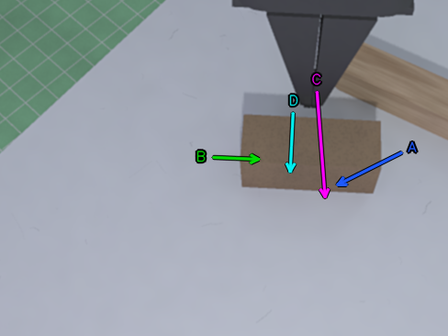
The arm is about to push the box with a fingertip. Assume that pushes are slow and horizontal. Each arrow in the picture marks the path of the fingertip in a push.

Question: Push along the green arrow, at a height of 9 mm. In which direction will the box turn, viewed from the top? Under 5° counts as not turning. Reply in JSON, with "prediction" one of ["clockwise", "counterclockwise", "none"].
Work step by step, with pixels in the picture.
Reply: The push goes from (213, 157) to (258, 159).
In the picture, it goes mostly right.
The center of mass is at (309, 154). Projected to the push's height, it's at (309, 161).
The push's line passes through the center of mass.
Pushing right, through the center of mass, slides it with almost no turn.
Answer: {"prediction": "none"}
